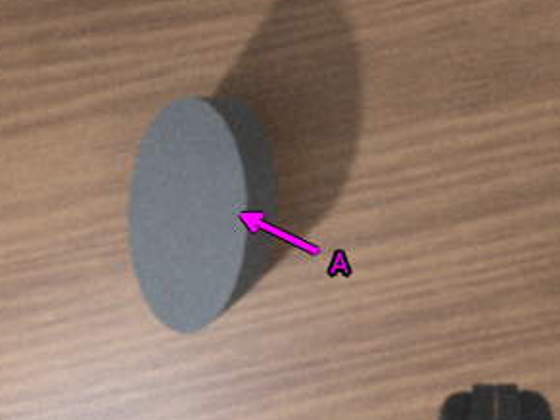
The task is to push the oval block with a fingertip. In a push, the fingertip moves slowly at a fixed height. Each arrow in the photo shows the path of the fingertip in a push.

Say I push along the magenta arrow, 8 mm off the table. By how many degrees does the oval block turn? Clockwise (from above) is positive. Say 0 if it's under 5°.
0

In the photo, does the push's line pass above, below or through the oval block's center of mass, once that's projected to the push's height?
Through it

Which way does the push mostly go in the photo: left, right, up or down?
left
